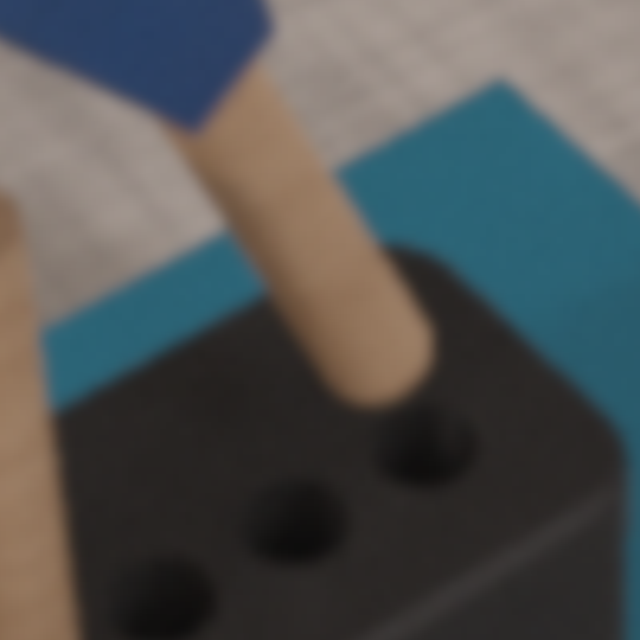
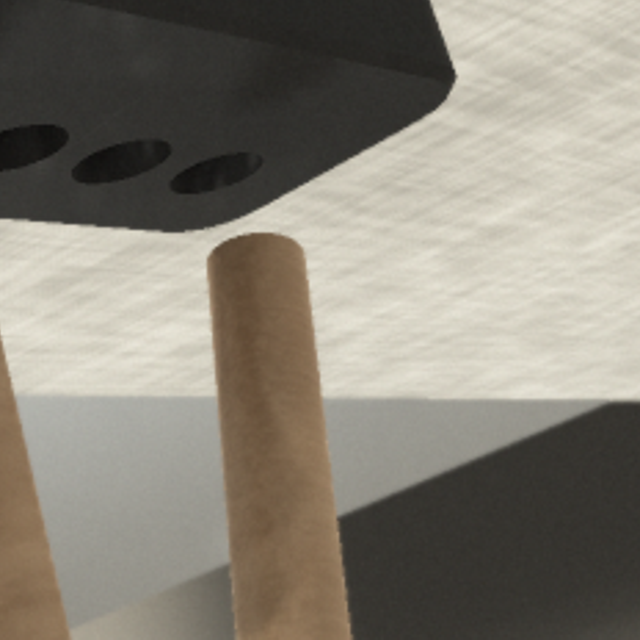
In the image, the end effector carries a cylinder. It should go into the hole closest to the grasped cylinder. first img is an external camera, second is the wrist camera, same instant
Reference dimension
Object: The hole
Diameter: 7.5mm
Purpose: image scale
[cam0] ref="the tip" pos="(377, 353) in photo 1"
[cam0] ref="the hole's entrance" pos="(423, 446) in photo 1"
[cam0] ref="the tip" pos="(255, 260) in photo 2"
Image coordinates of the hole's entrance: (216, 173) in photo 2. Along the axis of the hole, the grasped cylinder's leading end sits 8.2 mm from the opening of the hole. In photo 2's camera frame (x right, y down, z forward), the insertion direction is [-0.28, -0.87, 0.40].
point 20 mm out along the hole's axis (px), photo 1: (416, 241)
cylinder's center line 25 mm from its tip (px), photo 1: (245, 150)
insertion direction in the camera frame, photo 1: [0.03, 0.74, 0.67]
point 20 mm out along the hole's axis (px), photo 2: (290, 428)
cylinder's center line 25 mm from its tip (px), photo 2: (288, 590)
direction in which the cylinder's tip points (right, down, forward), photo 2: [-0.10, -0.75, 0.66]
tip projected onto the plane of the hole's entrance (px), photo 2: (225, 158)
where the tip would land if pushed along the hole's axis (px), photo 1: (381, 435)

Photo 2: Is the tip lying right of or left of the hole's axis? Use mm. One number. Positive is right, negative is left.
+1.0

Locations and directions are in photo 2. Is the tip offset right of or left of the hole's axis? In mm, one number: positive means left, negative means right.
-1.0

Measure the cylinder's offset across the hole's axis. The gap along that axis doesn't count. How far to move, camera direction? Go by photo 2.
2.8 mm away from the camera.

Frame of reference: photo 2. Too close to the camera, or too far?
Too close.

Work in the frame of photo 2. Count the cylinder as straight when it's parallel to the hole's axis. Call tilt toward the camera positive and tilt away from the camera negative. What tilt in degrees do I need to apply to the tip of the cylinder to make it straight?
+17°

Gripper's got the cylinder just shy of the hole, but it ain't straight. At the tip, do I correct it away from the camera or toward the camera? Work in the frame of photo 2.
Toward

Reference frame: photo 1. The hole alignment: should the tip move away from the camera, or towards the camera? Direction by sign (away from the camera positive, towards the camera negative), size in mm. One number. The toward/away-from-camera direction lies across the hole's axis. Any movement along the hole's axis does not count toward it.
-1.1

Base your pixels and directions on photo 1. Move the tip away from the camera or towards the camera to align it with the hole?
towards

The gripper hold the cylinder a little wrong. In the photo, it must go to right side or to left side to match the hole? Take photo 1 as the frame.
Right side

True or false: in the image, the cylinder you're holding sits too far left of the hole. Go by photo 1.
True

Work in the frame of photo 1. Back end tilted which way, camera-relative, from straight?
Toward the camera.

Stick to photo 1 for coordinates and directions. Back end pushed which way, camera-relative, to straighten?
Away from the camera.
